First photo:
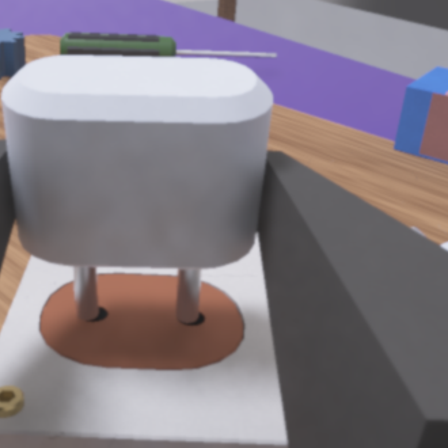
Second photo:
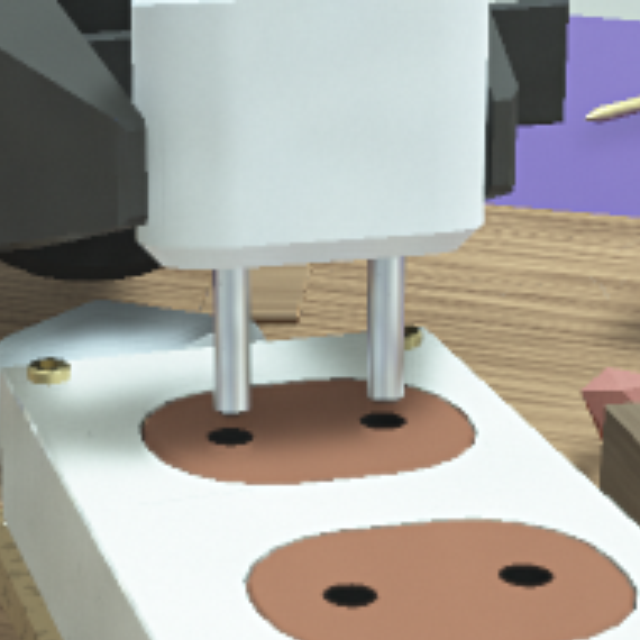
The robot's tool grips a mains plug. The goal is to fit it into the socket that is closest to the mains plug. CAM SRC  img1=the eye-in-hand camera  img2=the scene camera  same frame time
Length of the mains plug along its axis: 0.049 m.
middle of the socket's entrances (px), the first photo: [142, 315]
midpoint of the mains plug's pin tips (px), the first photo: [137, 315]
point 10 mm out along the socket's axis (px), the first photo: [144, 270]
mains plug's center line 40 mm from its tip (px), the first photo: [137, 130]
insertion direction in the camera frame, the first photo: [-0.04, 0.94, 0.34]
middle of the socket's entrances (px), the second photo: [306, 428]
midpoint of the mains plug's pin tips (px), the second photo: [309, 406]
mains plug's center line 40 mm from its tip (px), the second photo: [309, 57]
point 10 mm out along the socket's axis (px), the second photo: [310, 348]
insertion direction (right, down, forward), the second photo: [0.03, 0.86, 0.51]
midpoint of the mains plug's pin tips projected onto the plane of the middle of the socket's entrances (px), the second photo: [308, 420]
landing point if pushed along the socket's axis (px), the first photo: [136, 322]

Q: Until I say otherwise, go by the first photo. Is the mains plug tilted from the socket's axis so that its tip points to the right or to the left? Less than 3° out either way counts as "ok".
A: ok

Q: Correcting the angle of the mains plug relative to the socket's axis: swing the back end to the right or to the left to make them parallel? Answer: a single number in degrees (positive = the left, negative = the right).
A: -1

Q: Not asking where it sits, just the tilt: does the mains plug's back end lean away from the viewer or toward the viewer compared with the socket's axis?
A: toward

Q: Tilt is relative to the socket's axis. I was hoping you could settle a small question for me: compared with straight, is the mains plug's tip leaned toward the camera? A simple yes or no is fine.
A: No

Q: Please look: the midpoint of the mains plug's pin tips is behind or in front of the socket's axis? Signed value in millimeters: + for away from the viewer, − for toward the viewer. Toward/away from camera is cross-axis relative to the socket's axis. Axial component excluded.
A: -2.5

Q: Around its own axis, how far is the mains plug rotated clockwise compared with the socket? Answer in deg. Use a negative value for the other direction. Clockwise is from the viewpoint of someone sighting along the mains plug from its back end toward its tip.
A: 0

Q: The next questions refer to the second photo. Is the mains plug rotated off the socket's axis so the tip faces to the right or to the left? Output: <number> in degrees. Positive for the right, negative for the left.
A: 2
